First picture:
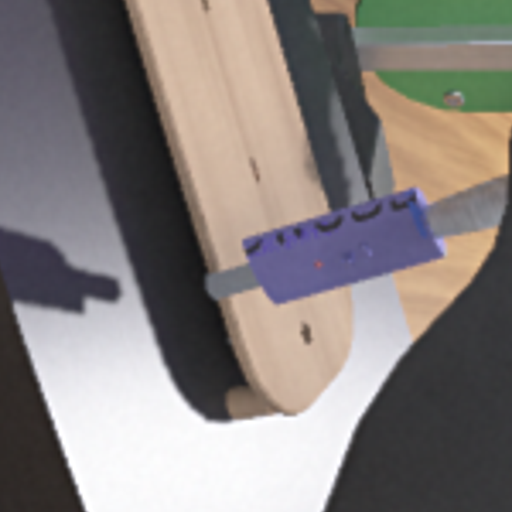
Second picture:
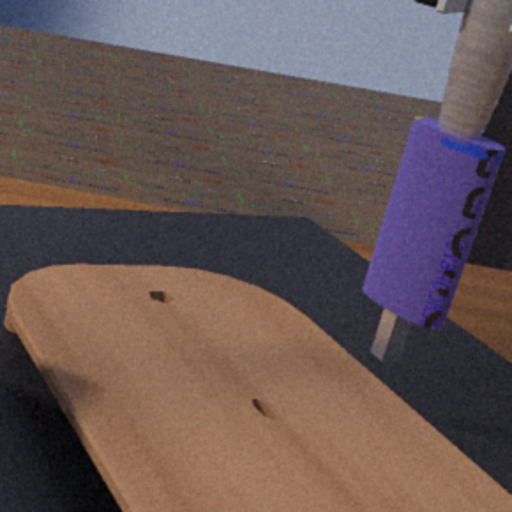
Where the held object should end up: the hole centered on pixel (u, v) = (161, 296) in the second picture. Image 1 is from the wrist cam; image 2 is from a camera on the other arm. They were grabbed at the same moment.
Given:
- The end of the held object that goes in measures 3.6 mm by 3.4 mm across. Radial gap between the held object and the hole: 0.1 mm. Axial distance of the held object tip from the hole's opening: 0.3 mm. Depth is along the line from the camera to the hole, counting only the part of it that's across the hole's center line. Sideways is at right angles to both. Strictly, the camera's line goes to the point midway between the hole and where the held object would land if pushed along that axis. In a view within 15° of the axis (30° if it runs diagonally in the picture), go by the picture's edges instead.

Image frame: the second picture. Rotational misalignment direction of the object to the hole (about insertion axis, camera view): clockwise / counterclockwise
counterclockwise
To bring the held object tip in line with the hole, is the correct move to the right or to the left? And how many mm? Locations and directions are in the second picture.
29 mm left
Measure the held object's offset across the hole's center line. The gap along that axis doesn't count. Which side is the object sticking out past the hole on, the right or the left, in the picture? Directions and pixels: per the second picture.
right
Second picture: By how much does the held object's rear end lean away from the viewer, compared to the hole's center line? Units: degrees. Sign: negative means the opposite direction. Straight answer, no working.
-5
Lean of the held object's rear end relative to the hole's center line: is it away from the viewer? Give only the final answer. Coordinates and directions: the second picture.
no
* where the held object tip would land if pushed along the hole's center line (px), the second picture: [385, 358]
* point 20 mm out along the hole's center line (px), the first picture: [429, 309]
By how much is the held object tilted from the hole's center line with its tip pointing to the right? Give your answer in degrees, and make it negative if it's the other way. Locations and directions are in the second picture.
1
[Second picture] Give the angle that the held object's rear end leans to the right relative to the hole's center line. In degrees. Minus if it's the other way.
-1
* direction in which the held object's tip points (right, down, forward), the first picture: [-0.93, 0.30, 0.22]
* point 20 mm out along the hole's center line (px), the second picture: [194, 161]
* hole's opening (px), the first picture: [306, 333]
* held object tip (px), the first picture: [211, 286]
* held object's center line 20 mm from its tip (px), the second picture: [430, 219]
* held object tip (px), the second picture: [385, 356]
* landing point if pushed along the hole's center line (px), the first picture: [209, 286]
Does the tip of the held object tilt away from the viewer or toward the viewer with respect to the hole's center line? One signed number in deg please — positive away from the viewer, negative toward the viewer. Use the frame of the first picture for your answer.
-3
